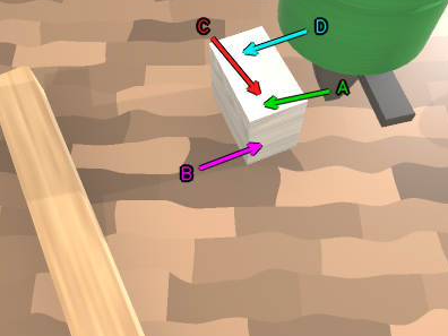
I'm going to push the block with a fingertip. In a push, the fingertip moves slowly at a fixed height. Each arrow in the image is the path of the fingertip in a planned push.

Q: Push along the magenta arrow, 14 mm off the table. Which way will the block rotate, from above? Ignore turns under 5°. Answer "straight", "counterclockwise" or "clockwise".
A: counterclockwise
